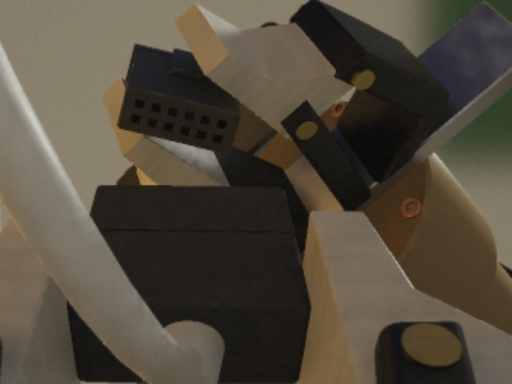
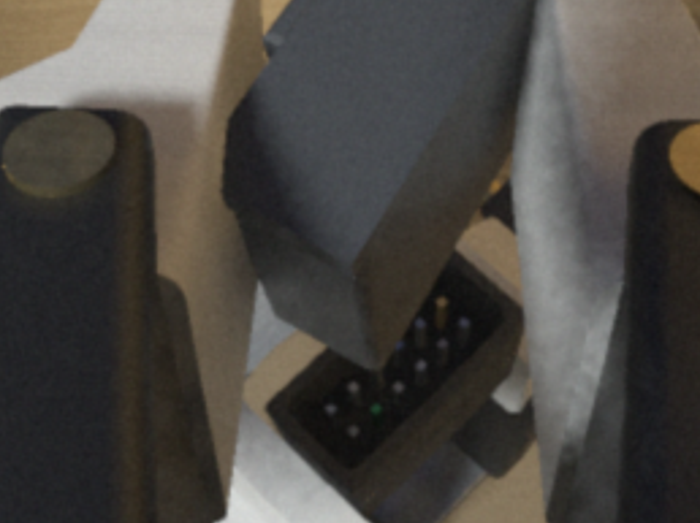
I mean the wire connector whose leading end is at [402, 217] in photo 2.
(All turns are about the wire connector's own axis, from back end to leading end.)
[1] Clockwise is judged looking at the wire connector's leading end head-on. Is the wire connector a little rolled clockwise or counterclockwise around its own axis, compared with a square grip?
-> counterclockwise

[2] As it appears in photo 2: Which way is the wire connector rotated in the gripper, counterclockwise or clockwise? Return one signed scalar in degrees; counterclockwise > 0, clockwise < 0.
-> -29

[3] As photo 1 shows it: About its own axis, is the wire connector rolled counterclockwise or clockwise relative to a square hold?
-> counterclockwise
